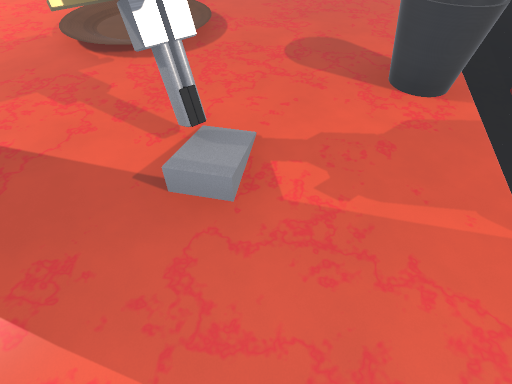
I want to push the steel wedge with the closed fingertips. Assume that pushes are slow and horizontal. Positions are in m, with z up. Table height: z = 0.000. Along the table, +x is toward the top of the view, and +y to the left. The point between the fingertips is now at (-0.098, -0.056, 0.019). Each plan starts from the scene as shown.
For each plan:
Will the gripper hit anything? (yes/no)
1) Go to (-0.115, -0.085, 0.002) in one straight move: yes
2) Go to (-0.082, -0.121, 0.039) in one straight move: no
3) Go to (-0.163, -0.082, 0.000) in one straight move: yes
